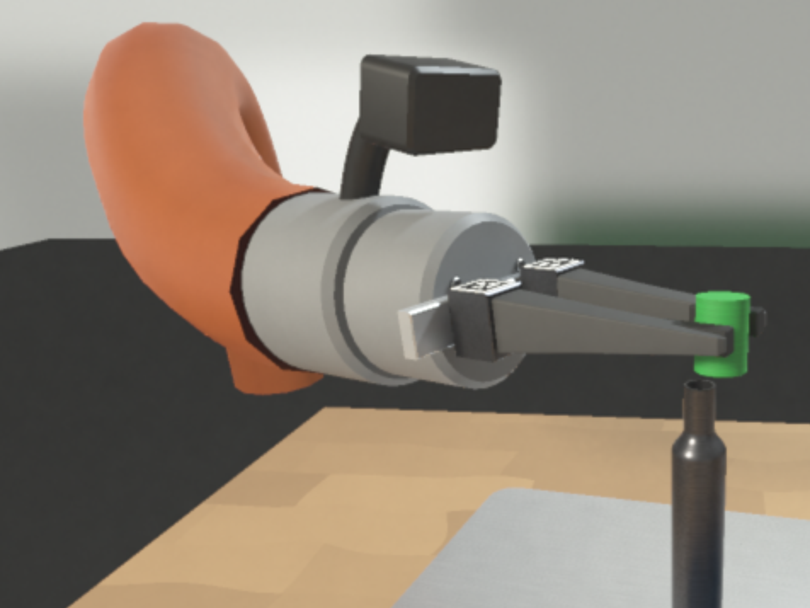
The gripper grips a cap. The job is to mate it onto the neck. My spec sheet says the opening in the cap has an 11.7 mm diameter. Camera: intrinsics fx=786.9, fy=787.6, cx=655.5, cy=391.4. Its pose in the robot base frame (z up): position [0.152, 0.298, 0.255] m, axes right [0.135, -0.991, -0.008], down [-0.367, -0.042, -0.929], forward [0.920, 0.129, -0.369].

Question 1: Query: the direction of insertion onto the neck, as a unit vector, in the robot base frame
[0.00, 0.00, -1.00]
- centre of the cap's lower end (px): x=720, y=370
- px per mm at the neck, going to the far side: 1.2
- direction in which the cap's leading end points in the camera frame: [-0.01, 0.96, 0.27]
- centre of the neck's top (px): x=699, y=384
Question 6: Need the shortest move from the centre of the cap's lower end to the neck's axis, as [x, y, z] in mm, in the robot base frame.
[1.5, 6.4, 0.0]
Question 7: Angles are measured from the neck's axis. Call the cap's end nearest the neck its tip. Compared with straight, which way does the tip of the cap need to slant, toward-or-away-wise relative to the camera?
Away from the camera
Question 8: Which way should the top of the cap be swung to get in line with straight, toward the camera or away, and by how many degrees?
Toward the camera, 6°
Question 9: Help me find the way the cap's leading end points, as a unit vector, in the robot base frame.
[-0.10, 0.01, -0.99]
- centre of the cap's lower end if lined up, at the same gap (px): x=700, y=368
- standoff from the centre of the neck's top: 5.4 mm
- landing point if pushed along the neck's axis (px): x=719, y=387
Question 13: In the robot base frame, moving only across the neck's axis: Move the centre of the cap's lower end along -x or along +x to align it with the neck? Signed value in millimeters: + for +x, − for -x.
1.5
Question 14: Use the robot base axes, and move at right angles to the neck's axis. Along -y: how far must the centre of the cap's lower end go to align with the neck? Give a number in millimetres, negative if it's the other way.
-6.4
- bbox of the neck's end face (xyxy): [683, 379, 715, 390]
